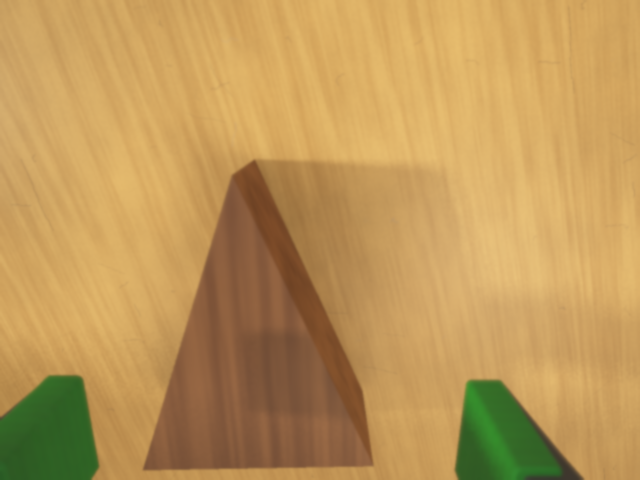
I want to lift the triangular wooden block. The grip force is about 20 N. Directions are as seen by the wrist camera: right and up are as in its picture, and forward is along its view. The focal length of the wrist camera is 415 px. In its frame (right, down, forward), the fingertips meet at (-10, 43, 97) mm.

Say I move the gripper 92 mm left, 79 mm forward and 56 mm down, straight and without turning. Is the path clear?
No
